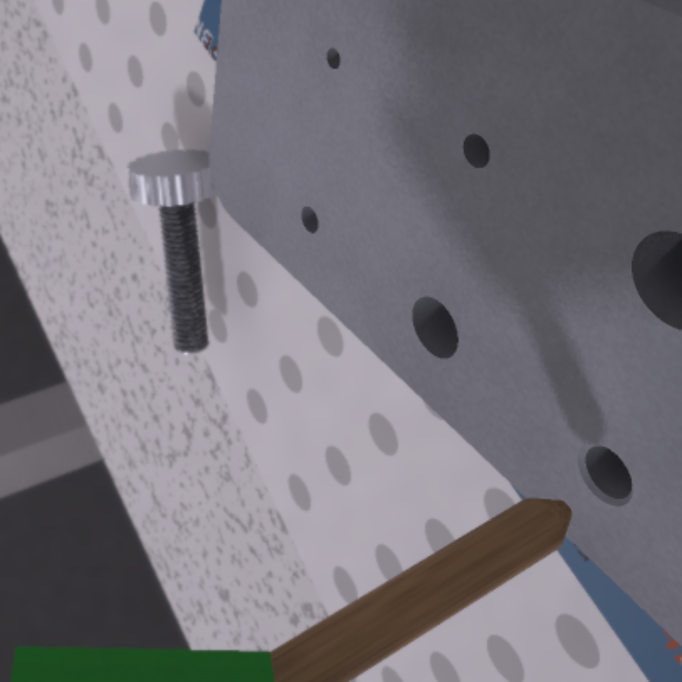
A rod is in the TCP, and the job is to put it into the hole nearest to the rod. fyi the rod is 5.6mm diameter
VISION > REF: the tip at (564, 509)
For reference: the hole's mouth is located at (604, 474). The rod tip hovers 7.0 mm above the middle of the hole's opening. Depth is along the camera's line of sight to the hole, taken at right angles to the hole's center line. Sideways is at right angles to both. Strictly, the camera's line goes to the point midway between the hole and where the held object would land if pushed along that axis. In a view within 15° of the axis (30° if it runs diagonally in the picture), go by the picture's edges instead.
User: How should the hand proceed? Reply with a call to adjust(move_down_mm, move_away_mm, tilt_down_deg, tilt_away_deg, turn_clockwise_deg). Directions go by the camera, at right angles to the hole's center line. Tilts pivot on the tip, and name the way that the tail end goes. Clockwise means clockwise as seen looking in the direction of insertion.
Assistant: adjust(-1.3, -0.3, -4, -5, 0)
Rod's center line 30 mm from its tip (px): (337, 649)
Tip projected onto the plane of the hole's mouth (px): (610, 486)
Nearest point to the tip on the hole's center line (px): (558, 496)
